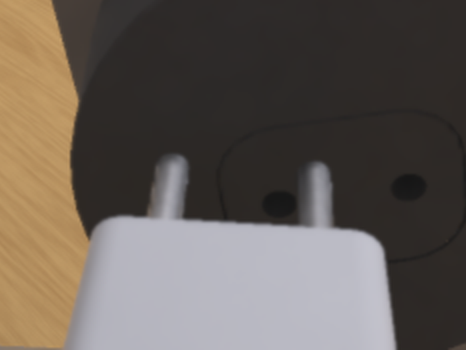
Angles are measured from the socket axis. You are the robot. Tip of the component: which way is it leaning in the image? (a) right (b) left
a
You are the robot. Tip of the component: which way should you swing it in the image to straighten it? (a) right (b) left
b
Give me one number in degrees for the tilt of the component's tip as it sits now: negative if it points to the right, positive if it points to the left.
-5°
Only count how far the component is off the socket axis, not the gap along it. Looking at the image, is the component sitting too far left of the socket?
Yes
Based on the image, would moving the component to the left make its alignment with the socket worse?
Yes
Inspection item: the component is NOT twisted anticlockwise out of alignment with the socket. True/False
True
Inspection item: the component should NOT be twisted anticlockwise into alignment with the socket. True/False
False
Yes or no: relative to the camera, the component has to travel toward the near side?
No
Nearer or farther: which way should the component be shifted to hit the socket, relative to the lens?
Farther
